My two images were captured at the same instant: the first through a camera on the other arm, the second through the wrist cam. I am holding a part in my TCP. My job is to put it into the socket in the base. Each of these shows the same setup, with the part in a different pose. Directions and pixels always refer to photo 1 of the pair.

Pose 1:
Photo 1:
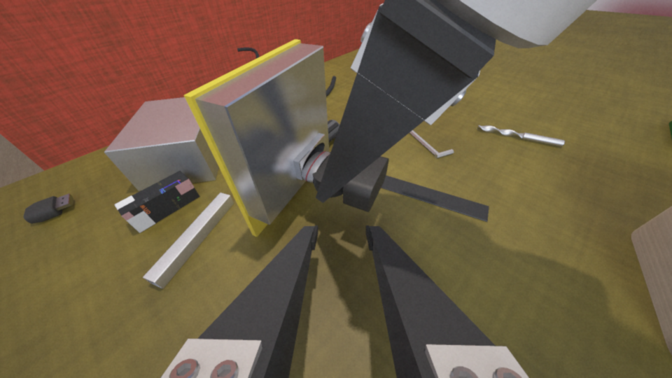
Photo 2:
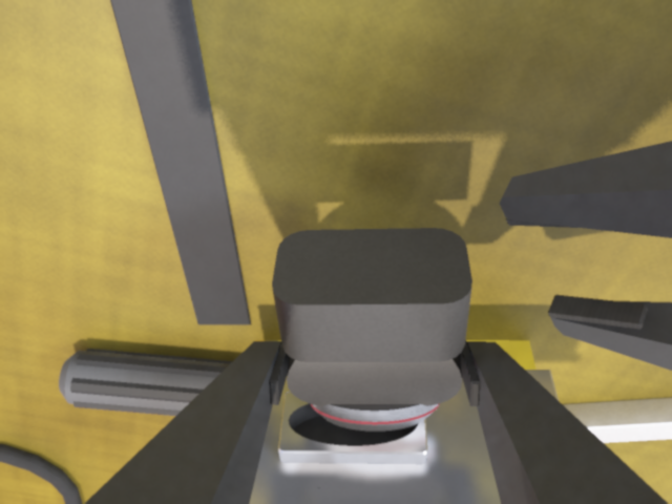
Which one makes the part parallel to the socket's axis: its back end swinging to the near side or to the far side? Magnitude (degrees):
Near side, 1 degree
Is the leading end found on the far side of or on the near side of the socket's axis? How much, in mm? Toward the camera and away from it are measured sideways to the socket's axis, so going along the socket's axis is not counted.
Near side, 2.1 mm
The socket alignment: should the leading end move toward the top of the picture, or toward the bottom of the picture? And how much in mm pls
Up, 5.3 mm
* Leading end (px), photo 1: [311, 164]

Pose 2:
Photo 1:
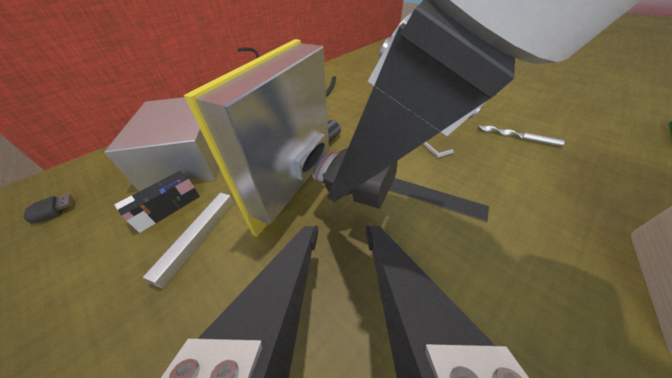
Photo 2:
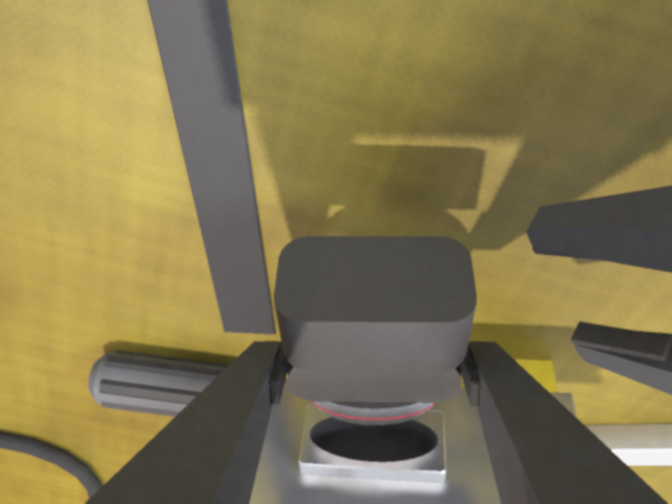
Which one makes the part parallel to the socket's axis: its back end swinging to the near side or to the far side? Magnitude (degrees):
Far side, 4 degrees
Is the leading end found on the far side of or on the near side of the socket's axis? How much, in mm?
Far side, 4.0 mm
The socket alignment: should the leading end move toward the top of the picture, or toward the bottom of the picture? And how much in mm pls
Up, 3.9 mm
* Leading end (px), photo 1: [321, 164]

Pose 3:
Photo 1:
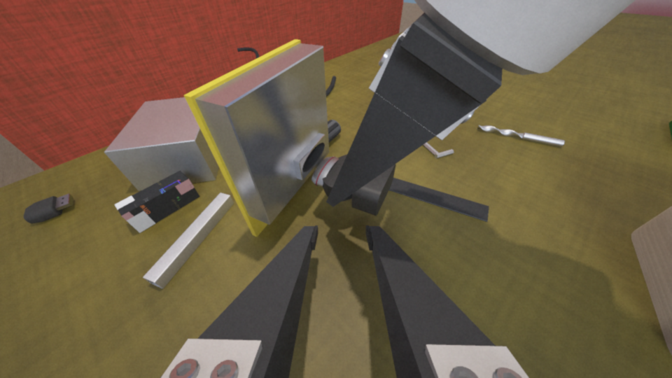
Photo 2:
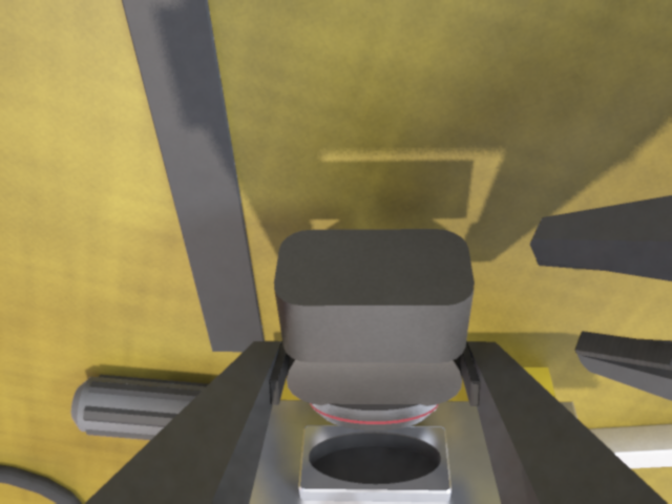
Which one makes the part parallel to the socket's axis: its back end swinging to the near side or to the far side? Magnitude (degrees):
0 degrees
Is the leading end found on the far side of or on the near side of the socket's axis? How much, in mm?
Far side, 6.8 mm
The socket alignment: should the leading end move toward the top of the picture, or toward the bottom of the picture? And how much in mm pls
Up, 6.8 mm
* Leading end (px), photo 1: [320, 168]

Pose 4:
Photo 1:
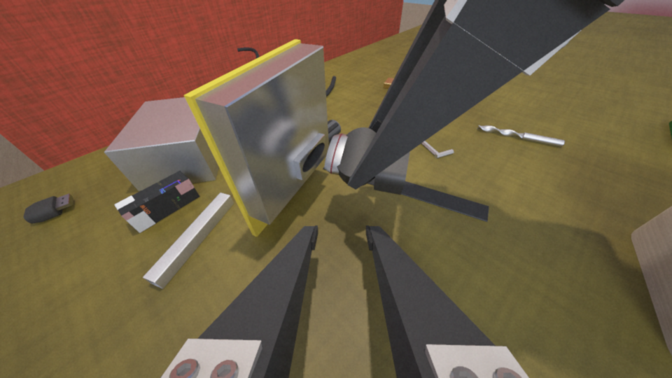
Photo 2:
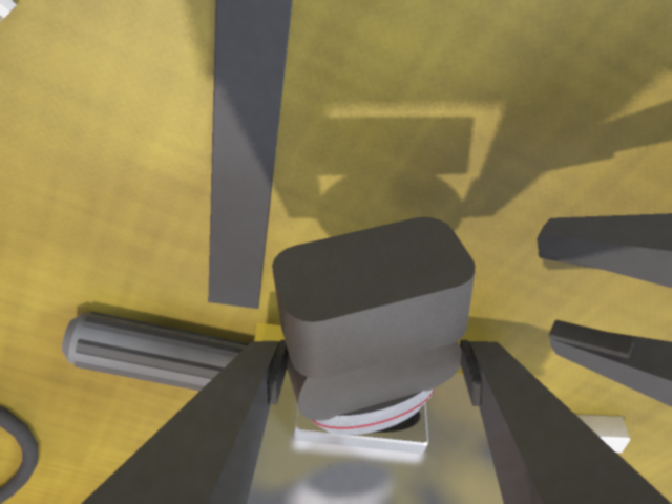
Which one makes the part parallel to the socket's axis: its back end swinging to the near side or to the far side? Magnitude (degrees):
Near side, 9 degrees
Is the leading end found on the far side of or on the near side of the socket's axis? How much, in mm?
Near side, 5.9 mm
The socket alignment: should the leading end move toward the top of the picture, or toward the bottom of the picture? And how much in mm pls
Down, 6.0 mm
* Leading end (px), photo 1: [329, 152]

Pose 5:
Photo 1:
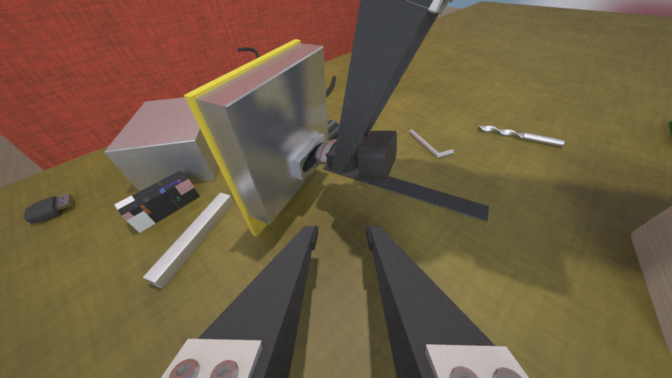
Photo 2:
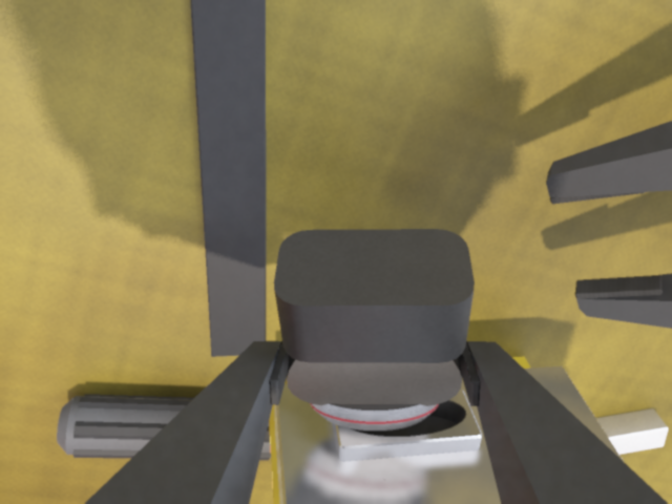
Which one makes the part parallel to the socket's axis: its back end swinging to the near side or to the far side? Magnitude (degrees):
Far side, 2 degrees
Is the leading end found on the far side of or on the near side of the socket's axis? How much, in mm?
Far side, 5.8 mm
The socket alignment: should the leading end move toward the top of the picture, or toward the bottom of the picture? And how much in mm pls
Down, 5.3 mm
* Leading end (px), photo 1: [322, 151]

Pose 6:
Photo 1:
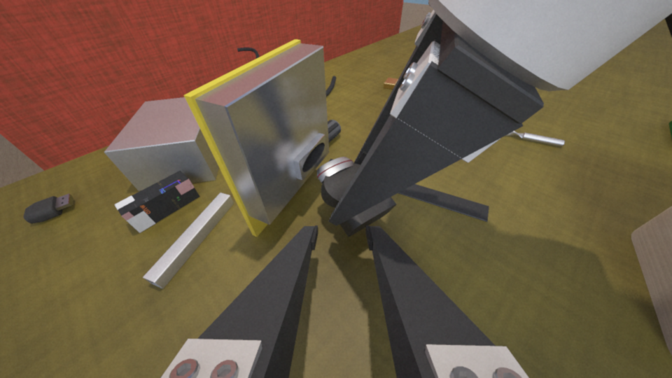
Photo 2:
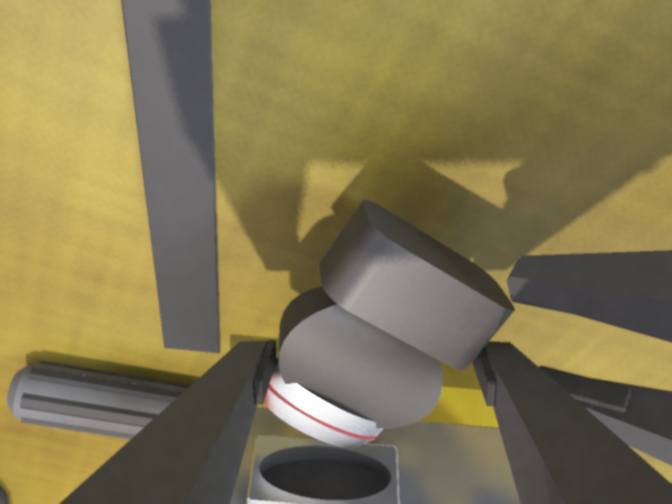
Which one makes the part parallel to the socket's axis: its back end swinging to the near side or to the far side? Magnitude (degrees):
Far side, 7 degrees
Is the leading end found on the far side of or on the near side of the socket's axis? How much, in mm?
Far side, 7.4 mm
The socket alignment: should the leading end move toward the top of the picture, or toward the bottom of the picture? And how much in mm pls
Up, 1.3 mm
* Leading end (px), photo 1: [332, 164]
